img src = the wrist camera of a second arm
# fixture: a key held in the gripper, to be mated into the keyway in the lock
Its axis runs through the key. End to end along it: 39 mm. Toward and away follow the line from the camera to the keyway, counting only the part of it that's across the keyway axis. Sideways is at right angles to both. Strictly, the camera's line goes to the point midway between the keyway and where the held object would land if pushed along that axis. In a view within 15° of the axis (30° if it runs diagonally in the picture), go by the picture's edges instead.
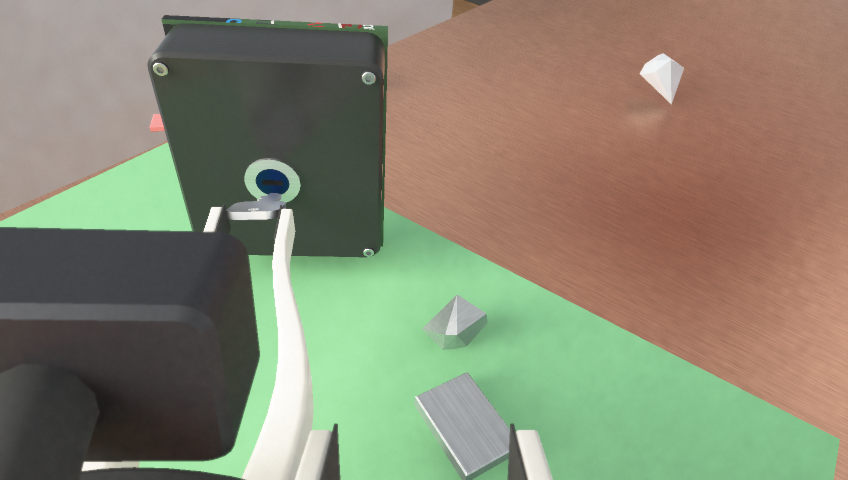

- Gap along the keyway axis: 0.0006 m
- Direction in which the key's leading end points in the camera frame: [-0.05, -0.26, 0.96]
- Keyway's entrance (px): (272, 182)
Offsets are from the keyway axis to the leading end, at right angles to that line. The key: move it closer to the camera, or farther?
Closer
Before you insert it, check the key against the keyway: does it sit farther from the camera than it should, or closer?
Farther
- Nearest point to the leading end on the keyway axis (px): (272, 183)
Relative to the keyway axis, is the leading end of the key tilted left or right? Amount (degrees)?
Right, 9°
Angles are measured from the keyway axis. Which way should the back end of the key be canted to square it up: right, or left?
It should be canted right.
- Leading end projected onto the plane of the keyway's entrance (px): (273, 194)
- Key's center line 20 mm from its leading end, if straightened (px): (265, 226)
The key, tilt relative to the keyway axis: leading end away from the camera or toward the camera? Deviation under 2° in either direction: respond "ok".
Away
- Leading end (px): (273, 195)
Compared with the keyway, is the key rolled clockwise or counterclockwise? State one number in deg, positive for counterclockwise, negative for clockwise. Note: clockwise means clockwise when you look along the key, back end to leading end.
3
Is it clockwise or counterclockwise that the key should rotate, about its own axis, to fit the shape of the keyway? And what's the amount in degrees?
Clockwise, 3°
